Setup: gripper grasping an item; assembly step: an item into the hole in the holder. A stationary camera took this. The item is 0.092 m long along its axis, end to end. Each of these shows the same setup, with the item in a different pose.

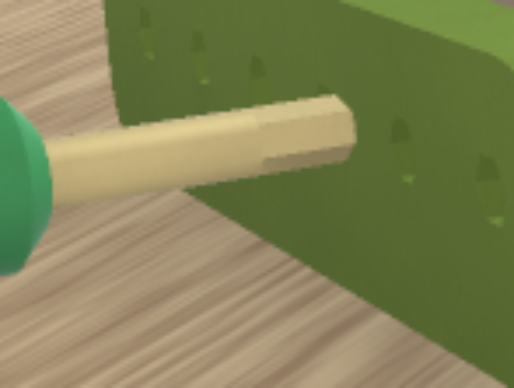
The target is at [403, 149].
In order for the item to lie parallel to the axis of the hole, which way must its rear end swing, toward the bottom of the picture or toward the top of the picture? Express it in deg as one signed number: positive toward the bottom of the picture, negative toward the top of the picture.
0.5

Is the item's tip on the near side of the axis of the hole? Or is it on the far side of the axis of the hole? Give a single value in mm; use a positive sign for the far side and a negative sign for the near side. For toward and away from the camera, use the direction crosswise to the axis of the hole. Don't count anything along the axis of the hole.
-2

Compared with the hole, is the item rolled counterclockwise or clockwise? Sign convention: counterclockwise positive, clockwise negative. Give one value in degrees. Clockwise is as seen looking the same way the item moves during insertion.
-19.5

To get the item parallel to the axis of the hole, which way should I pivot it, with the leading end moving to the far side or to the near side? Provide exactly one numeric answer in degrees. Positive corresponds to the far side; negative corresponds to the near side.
-6.7
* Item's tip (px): [344, 127]
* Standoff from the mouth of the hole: 6 mm

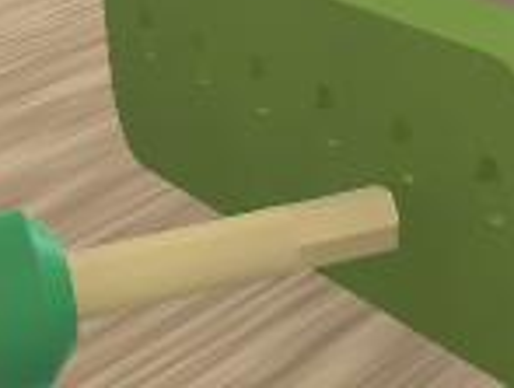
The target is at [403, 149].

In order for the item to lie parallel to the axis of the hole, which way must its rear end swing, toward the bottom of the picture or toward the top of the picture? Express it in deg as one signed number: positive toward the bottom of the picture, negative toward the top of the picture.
-2.3

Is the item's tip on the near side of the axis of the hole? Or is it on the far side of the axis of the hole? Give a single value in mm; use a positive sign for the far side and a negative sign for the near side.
-2

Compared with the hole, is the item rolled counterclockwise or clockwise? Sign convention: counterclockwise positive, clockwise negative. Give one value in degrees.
-2.3

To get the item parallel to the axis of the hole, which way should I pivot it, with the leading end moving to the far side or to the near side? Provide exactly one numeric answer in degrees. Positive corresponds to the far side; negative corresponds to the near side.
5.4
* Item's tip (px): [391, 215]
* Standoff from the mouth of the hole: 3 mm

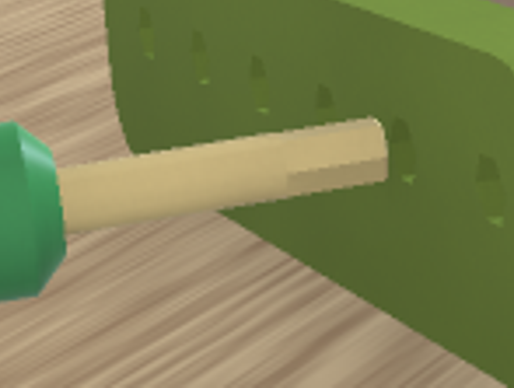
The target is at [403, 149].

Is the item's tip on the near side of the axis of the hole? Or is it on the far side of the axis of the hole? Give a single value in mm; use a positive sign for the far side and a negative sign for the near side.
2

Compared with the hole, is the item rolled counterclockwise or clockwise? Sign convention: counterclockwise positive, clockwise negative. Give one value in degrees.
-3.8

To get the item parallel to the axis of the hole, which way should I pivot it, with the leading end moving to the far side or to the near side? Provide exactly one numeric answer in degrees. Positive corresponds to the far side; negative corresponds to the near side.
8.9
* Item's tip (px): [382, 148]
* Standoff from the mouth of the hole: 1 mm

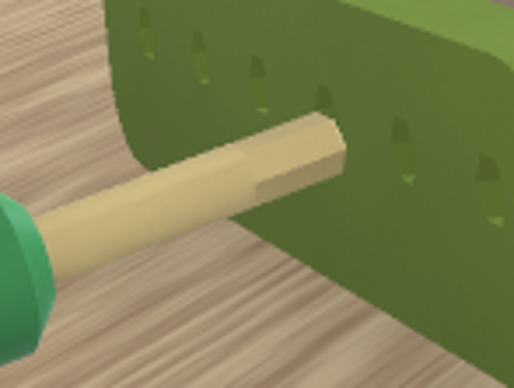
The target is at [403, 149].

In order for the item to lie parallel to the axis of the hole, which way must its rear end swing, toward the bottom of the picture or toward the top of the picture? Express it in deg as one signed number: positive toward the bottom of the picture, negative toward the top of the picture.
-10.0

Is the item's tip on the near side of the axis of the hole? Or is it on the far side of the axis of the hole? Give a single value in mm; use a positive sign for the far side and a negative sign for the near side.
-1

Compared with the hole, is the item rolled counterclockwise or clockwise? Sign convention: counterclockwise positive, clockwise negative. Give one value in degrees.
-5.2

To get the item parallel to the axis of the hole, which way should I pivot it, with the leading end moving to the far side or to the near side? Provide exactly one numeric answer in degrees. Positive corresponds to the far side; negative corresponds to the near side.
-4.6
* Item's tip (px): [332, 140]
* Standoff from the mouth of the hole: 7 mm

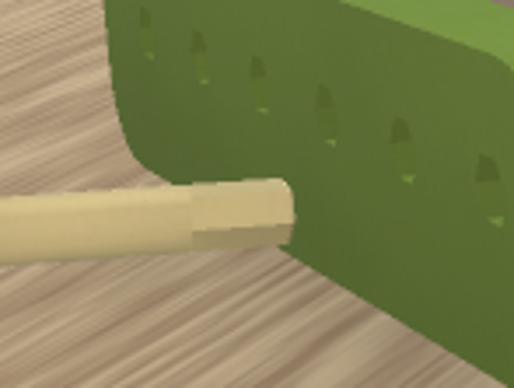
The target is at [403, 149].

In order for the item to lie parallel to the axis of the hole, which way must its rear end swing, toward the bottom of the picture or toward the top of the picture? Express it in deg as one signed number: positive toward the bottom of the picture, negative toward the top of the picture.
5.7

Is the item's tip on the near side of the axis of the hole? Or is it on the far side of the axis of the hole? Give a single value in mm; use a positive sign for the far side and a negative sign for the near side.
1

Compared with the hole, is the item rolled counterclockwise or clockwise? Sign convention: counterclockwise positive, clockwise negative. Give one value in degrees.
-9.5

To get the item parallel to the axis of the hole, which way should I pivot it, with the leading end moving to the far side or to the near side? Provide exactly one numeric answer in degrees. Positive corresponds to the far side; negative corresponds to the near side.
3.0
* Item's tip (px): [287, 211]
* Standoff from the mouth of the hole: 12 mm

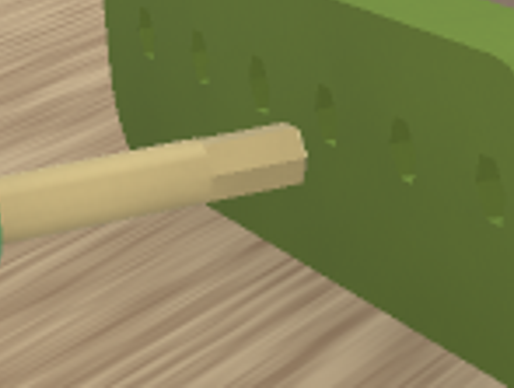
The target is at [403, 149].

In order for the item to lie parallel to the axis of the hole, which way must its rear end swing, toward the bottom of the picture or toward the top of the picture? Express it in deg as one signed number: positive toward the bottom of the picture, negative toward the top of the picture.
-1.3

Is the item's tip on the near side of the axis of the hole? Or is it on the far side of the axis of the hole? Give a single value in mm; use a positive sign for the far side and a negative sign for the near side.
8

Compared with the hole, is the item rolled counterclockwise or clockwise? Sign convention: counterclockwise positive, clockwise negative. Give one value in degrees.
-0.4

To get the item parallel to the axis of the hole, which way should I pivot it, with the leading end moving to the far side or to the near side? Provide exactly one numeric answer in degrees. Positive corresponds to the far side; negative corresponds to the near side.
-2.7
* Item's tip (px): [296, 152]
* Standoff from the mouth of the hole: 8 mm

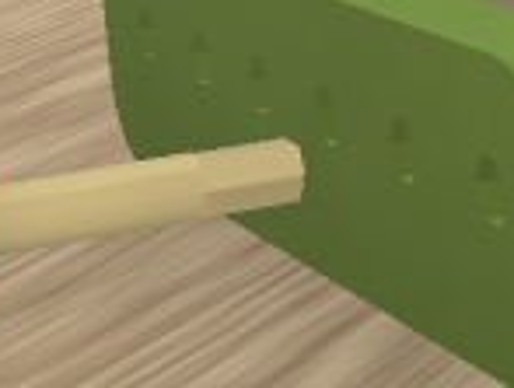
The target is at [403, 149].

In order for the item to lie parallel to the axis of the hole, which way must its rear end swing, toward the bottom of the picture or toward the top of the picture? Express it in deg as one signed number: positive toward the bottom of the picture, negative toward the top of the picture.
0.0

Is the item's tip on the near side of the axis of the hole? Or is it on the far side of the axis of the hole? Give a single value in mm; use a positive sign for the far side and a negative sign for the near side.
0

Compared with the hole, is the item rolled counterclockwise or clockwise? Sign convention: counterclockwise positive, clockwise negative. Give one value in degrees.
0.0

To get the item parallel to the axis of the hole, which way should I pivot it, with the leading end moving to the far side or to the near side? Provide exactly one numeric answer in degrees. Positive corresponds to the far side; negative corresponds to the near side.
0.0
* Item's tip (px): [295, 168]
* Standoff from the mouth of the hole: 11 mm
